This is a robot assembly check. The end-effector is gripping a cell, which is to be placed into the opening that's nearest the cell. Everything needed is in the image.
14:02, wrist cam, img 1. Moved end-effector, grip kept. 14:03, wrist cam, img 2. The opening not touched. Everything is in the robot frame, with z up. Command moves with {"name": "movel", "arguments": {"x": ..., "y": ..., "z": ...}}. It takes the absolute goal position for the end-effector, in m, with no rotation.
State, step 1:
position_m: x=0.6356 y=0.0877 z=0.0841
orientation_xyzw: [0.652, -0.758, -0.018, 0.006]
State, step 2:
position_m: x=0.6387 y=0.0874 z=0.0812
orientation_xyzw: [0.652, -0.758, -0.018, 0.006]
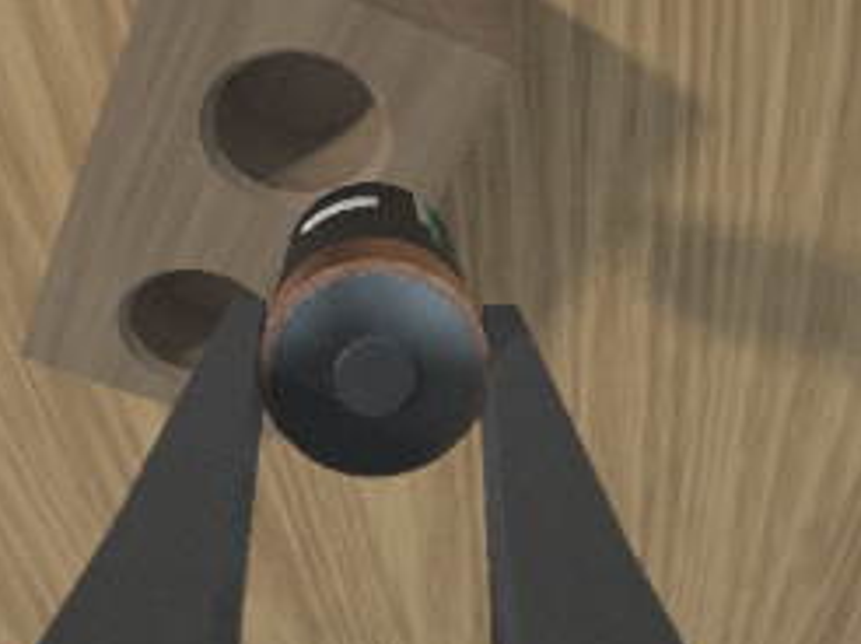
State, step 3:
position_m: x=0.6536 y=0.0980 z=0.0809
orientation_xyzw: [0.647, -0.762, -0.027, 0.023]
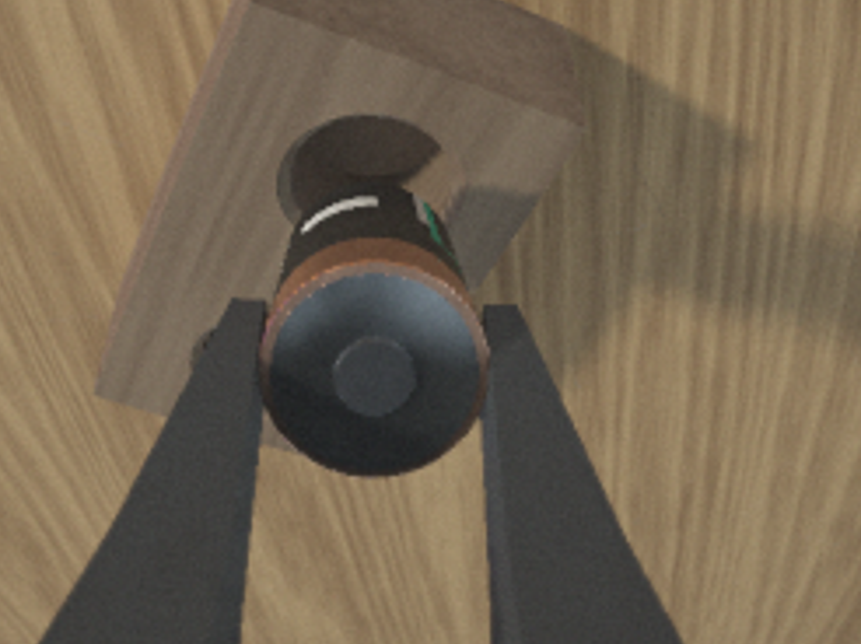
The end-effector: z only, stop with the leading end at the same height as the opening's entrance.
{"name": "movel", "arguments": {"x": 0.6536, "y": 0.0980, "z": 0.0628}}

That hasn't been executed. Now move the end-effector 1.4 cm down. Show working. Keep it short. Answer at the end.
Now at x=0.6536 y=0.0980 z=0.0809
Move by x=0.0000 y=0.0000 z=-0.0140
x: 0.6536 + 0.0000 = 0.6536
y: 0.0980 + 0.0000 = 0.0980
z: 0.0809 - 0.0140 = 0.0669
So: {"name": "movel", "arguments": {"x": 0.6536, "y": 0.0980, "z": 0.0669}}

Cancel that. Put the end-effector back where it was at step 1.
{"name": "movel", "arguments": {"x": 0.6356, "y": 0.0877, "z": 0.0841}}
